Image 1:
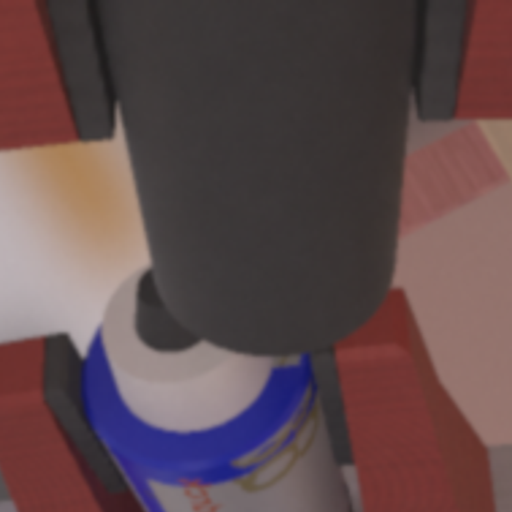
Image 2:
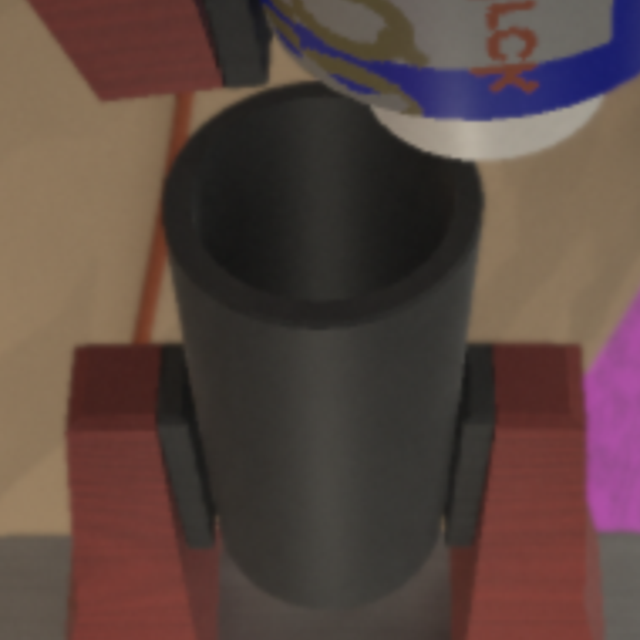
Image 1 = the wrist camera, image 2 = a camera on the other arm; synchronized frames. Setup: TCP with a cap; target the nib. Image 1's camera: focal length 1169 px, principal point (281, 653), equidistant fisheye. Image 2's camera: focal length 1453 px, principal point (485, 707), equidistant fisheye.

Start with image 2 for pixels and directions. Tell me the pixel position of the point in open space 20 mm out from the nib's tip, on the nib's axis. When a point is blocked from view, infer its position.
(497, 319)

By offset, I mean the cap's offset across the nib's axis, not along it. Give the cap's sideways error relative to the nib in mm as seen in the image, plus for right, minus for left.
-10 mm

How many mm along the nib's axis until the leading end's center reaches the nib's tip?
3 mm

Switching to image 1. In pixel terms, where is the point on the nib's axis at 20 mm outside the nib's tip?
(95, 127)

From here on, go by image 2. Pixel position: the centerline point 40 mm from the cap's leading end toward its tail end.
(330, 495)

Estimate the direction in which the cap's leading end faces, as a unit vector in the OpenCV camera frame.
[0.08, -0.32, -0.94]

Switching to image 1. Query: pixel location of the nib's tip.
(162, 285)

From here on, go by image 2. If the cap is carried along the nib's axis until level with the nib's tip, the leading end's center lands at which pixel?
(315, 156)

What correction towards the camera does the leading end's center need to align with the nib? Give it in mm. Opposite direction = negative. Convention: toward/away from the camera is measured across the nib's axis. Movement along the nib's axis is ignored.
0

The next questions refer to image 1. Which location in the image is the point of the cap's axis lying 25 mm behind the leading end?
(260, 23)

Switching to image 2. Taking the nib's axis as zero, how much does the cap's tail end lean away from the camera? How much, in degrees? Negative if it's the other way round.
+1

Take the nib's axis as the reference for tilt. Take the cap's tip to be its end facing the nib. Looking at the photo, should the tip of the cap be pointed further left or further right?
It should be pointed further left.

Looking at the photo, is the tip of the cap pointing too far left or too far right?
It's pointing too far right.

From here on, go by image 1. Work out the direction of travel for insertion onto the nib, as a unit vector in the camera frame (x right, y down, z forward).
[0.15, 0.28, 0.95]

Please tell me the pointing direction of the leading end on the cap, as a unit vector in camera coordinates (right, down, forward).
[0.03, 0.30, 0.95]

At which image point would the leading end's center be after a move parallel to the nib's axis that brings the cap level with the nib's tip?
(280, 281)

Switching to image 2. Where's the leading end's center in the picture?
(322, 193)

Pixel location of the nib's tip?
(488, 128)

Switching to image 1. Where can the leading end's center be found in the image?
(274, 257)
